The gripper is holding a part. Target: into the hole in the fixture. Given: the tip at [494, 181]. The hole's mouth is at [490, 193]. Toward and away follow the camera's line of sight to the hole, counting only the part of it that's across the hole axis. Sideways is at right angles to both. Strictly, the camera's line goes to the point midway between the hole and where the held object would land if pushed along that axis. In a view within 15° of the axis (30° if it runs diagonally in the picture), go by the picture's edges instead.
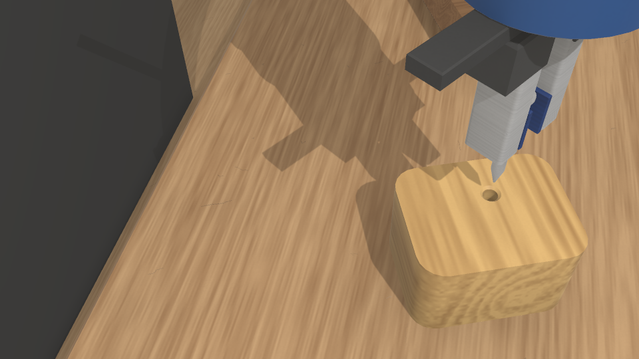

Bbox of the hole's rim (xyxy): [482, 187, 498, 199]
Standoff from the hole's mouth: 8.8 mm
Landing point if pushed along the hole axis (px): [490, 195]
